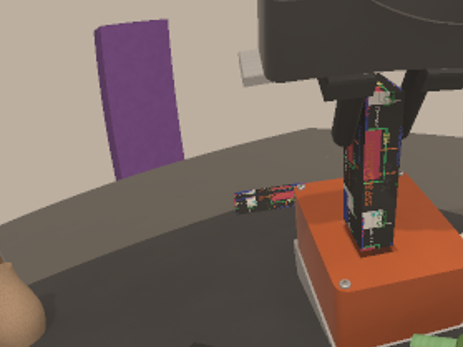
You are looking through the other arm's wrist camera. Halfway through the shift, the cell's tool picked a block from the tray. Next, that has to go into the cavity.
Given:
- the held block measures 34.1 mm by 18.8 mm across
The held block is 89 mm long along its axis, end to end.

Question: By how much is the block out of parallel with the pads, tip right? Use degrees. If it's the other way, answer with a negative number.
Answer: -2
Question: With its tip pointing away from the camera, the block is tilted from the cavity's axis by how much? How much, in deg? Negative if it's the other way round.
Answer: 0
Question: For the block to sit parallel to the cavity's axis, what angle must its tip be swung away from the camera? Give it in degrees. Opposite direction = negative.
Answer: 0
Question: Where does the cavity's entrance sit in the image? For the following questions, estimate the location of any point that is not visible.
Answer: (367, 235)
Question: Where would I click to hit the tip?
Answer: (367, 232)
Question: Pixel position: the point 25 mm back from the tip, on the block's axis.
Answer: (368, 195)
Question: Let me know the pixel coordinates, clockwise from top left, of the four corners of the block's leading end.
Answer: (343, 219), (372, 214), (393, 246), (361, 251)
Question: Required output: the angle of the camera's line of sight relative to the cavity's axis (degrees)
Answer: 55
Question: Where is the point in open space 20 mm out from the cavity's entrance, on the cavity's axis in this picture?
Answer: (368, 206)
